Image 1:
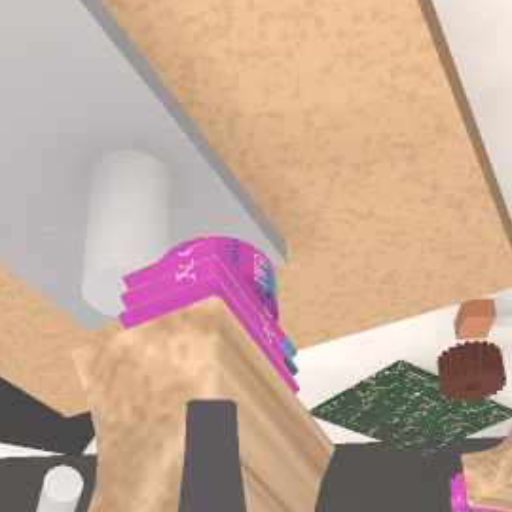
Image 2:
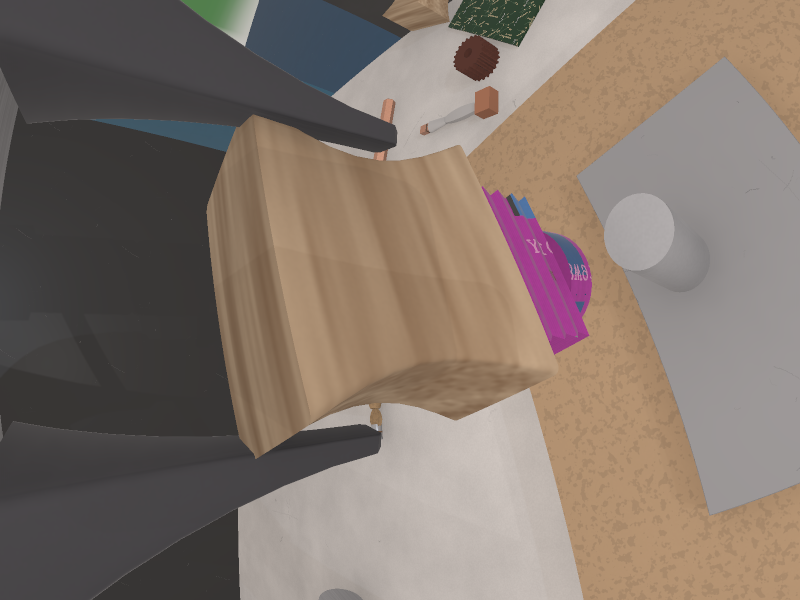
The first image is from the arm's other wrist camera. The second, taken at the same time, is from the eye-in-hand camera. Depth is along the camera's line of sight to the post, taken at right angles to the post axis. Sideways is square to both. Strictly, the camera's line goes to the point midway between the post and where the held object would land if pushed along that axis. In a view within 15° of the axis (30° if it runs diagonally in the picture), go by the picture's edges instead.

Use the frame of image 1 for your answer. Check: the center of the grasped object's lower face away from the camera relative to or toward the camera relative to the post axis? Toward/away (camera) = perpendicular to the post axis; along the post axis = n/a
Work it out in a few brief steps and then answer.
Image 1: leading end at [215, 282], post at [124, 293]
Image 2: leading end at [548, 284], post at [638, 231]
Let g be the gap along the axis, d the offset away from image 1's camera, and s the offset to the right in image 1
s ≈ 18.6 mm
In image 1 it looks -3.6 mm out along the axis: 0.81 g + 0.58 d - 0.04 s = -3.6
In image 2 it looks 21.9 mm across the axis (down is positive): -0.88 d + 0.48 s = 21.9
Solving: g = 7.0 mm, d = -14.7 mm
So: Toward
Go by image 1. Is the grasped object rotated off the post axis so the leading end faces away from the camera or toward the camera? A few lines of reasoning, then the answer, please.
If it were straight, the grasped object would be seen about 53° from end-on
It's seen about 45° from end-on
Its back end leans 53 - 45 = 8° toward the camera, so its leading end points away from the camera
So: Away
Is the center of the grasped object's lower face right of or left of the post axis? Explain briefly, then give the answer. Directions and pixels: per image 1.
Leading end at [215, 282], post at [124, 293]
Gap along the axis ≈ 7.1 mm
Pushed straight on, it lands at [215, 253]
Its miss has a component of 89.5 px right
Scale that way ≈ 4.82 px/mm
Offset = 89.5 / 4.82 = 18.6 mm
So: Right
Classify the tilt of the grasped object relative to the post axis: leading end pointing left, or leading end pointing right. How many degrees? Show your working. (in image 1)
Leading end at [215, 282]
20 mm back along its center line: [214, 361]
If it were straight, that would be at [214, 370]
The difference has a component of 1.8 px left
At about 5.43 px/mm, that's 1.8 / 5.43 = 0.3 mm
Its back end leans asin(0.3 / 20) = 1° that way, so its leading end points right
So: Right, 1 degree
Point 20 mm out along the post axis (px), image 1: [118, 374]
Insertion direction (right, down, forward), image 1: [0.01, -0.90, 0.43]
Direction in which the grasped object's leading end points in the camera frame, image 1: [0.01, -0.83, 0.56]
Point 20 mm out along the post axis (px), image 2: [597, 205]
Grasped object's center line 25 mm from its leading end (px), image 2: [475, 282]
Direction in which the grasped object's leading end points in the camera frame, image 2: [0.80, -0.01, 0.60]
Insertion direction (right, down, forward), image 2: [0.80, 0.13, 0.59]
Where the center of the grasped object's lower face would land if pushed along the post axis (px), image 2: [563, 288]
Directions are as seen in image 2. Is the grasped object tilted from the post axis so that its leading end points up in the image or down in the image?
Up
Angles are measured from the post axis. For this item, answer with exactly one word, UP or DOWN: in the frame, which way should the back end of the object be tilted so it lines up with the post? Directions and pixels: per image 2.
UP
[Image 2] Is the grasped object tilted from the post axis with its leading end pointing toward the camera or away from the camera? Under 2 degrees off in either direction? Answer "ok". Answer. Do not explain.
Away
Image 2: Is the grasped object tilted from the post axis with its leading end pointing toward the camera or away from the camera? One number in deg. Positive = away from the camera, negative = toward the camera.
3
